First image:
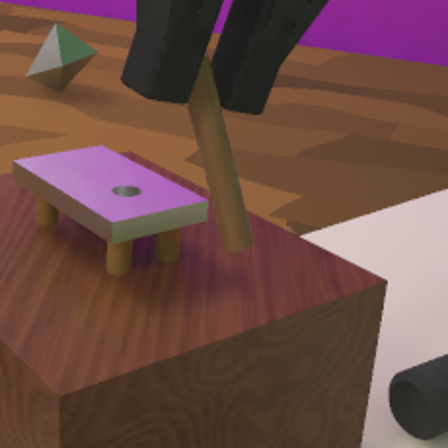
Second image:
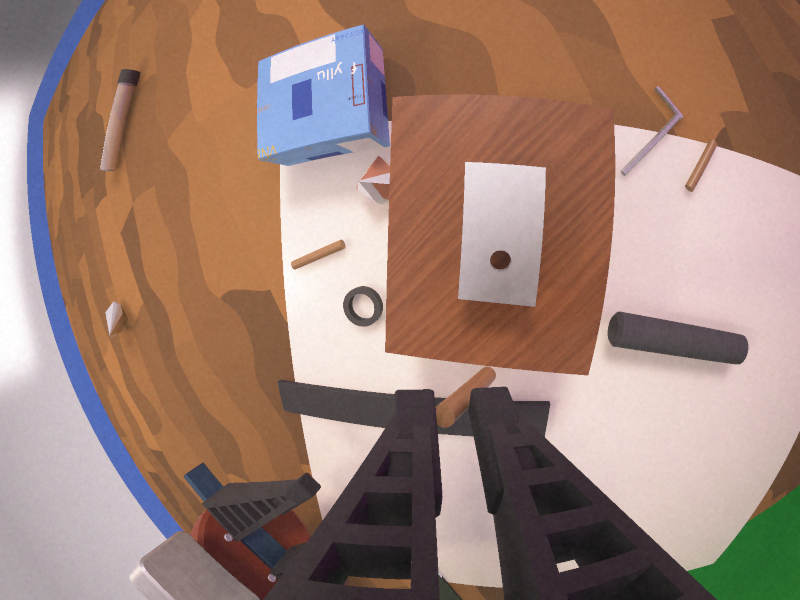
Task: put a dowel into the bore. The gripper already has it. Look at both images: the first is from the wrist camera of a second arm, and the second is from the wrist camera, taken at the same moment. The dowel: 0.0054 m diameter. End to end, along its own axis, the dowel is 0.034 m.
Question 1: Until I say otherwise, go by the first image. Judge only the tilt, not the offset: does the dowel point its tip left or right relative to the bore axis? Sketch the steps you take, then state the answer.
Tip at (238, 244)
20 mm back along its center line: (212, 139)
If it were straight, that would be at (248, 133)
The difference has a component of 36.0 px left
At about 6.07 px/mm, that's 36.0 / 6.07 = 5.9 mm
Its back end leans asin(5.9 / 20) = 17° that way, so its tip points right
=> right
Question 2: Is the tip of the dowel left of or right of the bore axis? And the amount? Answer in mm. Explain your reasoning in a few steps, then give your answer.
Tip at (238, 244), bore at (126, 191)
Gap along the axis ≈ 1.8 mm
Pushed straight in, it lands at (237, 253)
Its miss has a component of 113.8 px right
Scale that way ≈ 5.29 px/mm
Offset = 113.8 / 5.29 = 21.5 mm
=> right, 21.5 mm
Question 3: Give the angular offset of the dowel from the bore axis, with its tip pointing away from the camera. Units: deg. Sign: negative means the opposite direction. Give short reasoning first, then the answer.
If it were straight, the dowel would be seen about 66° from end-on
It's seen about 63° from end-on
Its back end leans 66 - 63 = 3° toward the camera, so its tip points away from the camera
=> 3
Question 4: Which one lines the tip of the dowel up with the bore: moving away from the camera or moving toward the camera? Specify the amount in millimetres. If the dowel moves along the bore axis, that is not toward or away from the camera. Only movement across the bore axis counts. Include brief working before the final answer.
Tip at (238, 244), bore at (126, 191)
Gap along the axis ≈ 1.8 mm
Pushed straight in, it lands at (237, 253)
Its miss has a component of 55.5 px toward the camera
Scale that way ≈ 2.05 px/mm
Offset = 55.5 / 2.05 = 27.1 mm
=> away, 27.1 mm
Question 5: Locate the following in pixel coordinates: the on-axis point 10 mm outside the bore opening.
(128, 144)
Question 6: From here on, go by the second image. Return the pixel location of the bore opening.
(500, 261)
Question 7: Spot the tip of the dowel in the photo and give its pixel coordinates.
(487, 375)
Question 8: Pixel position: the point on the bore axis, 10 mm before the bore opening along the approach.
(501, 265)
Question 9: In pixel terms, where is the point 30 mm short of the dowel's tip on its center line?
(450, 409)
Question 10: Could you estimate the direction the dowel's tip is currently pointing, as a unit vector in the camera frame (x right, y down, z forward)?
[0.52, -0.05, 0.85]
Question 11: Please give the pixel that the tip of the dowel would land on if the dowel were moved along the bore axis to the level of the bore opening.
(487, 372)
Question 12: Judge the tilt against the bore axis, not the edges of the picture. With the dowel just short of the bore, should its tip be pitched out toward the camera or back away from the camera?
Out toward the camera
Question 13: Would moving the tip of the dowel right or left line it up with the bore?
right
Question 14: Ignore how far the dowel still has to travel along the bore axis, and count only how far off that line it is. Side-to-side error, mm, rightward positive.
-4.2 mm
